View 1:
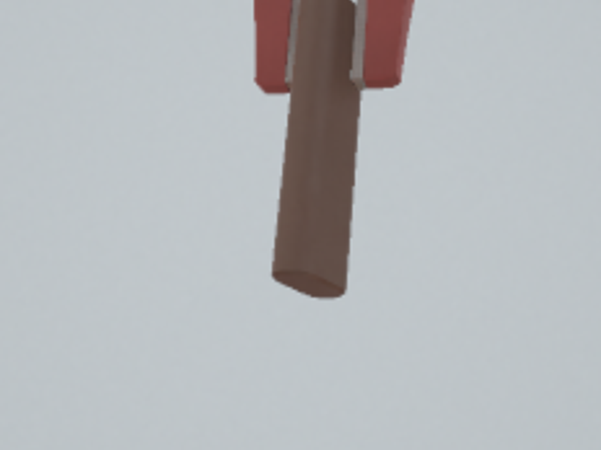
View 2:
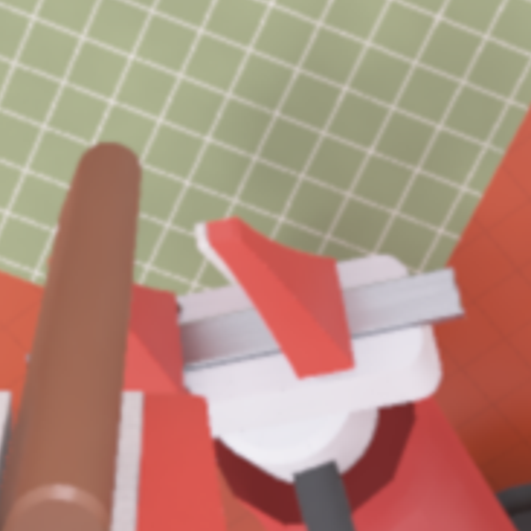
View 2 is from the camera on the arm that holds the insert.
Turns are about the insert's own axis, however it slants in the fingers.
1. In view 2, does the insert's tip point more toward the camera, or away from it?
away

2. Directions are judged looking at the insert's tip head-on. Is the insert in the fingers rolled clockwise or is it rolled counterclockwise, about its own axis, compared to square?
counterclockwise
